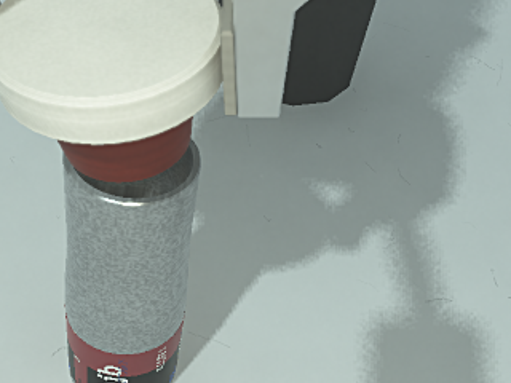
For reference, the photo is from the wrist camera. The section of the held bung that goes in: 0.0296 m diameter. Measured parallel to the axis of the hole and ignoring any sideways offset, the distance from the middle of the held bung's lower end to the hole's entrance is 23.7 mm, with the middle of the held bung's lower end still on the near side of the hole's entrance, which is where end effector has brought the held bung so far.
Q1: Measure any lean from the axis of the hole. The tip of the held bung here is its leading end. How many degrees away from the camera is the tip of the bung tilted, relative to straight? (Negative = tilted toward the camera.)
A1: 3°
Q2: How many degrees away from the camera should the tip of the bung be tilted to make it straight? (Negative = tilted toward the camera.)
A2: -3°
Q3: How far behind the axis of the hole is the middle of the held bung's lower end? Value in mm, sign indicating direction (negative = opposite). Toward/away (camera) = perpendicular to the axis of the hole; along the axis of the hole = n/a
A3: -21
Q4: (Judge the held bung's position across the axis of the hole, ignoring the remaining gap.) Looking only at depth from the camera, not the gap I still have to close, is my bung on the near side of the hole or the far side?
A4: It's on the near side.
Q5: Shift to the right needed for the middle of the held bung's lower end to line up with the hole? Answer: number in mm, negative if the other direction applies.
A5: 1
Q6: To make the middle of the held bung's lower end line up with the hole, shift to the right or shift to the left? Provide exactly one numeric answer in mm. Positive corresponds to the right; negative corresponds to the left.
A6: 1
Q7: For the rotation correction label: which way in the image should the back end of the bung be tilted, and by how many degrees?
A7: Right, 10°
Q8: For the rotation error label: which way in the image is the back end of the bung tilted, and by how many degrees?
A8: Left, 10°
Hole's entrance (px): (133,155)
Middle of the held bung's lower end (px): (127,135)
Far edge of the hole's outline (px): (134,116)
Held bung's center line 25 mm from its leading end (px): (105,28)
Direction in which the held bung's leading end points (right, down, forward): [0.01, 0.61, 0.79]
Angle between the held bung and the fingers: 0°
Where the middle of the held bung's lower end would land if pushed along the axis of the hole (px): (124,216)
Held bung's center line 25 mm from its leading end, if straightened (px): (131,25)
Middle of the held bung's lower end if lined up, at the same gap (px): (136,74)
